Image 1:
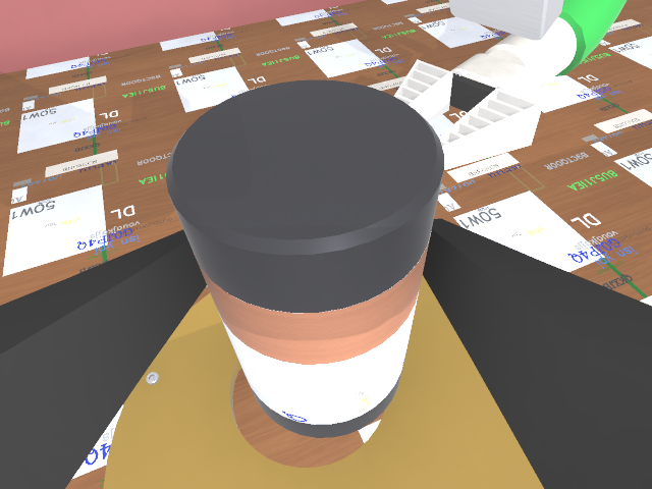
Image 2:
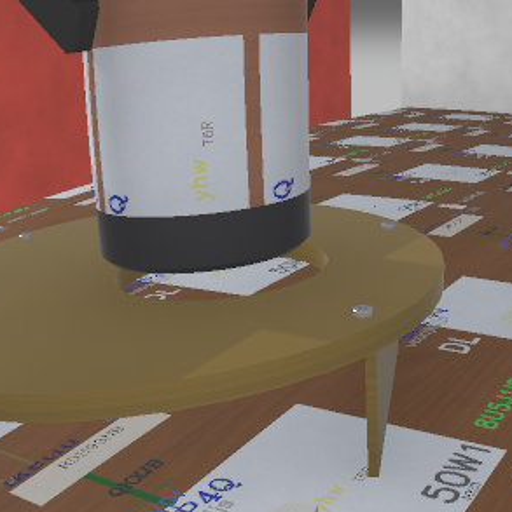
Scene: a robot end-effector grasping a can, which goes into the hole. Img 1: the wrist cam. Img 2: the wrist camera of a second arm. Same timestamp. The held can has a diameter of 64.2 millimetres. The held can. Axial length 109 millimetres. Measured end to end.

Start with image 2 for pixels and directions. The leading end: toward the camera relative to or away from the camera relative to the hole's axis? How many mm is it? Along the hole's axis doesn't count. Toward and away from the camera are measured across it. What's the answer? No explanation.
toward, 7.9 mm

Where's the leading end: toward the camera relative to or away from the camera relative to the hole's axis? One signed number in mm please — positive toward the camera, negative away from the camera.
7.9
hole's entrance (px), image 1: [308, 381]
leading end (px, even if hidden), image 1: [324, 359]
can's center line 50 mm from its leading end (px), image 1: [318, 291]
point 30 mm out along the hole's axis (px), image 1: [303, 347]
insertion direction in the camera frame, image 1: [0.04, 0.66, 0.75]
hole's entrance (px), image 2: [220, 264]
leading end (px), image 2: [206, 243]
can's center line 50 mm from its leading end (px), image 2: [196, 79]
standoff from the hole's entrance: 9.4 mm
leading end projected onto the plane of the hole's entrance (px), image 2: [208, 272]
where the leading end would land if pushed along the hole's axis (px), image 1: [325, 369]

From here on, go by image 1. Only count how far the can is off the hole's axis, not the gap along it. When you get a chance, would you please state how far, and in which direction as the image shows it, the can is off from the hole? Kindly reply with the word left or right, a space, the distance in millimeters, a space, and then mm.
right 7.8 mm

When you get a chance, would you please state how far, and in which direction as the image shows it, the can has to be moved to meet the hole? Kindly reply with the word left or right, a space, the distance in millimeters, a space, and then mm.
left 7.8 mm

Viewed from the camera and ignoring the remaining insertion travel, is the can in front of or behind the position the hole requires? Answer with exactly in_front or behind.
behind

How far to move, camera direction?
4.1 mm toward the camera.
